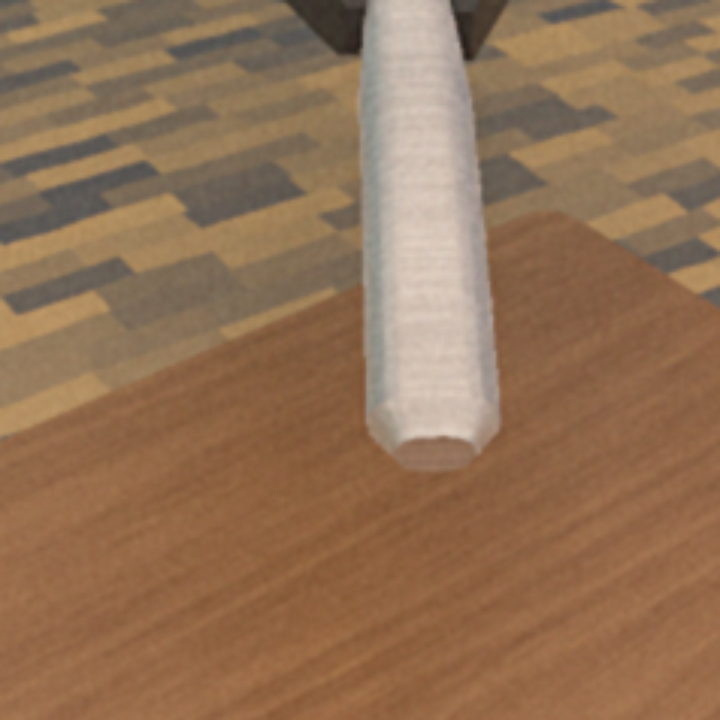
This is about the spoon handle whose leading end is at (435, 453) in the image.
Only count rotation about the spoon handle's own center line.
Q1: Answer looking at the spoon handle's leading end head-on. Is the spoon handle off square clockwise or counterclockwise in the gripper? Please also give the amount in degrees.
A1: Counterclockwise, 5.1°
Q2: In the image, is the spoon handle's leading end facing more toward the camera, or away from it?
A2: Toward
